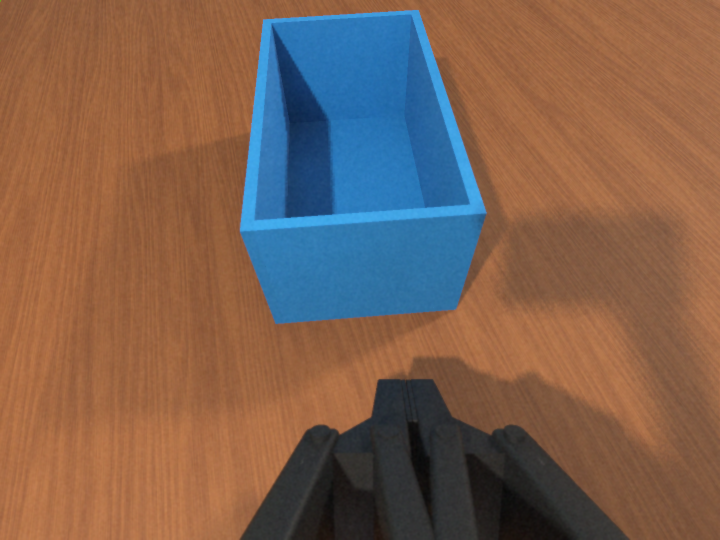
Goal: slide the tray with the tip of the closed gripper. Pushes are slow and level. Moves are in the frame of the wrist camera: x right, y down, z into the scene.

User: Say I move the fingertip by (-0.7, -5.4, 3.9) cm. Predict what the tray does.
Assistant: It slides along with almost no turn.
